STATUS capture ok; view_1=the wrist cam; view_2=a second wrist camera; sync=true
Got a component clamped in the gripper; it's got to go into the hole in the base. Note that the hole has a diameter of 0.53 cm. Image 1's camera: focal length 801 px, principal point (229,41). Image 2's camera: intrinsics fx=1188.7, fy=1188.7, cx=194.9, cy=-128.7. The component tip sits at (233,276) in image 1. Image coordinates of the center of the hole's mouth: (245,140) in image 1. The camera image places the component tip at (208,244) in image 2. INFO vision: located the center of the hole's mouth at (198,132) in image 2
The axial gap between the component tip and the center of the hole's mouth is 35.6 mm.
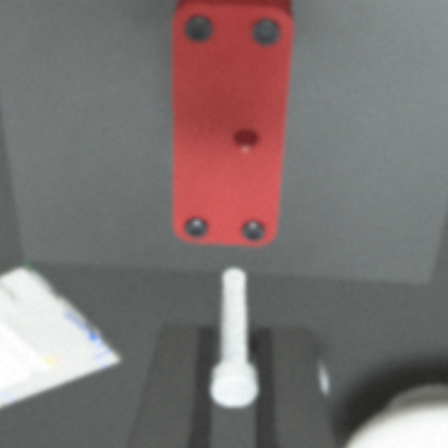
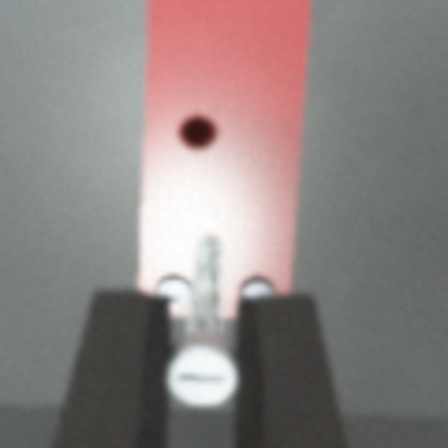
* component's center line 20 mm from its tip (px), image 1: (234,368)
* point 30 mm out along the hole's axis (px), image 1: (241,239)
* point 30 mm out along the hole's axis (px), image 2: (198,245)
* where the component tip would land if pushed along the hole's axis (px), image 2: (206,109)
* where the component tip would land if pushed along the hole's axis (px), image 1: (240,154)

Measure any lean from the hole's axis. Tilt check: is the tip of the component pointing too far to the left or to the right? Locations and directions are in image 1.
left

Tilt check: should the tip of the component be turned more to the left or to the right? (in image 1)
right

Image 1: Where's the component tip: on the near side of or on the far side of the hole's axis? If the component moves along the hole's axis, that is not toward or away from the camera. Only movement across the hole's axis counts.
far side

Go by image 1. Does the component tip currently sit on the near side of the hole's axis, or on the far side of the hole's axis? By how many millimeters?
far side, 4.1 mm

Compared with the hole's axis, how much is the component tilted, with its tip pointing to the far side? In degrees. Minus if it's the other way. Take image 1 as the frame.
0

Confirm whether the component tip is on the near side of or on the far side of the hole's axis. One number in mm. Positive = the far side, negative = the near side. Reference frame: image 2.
-4.1
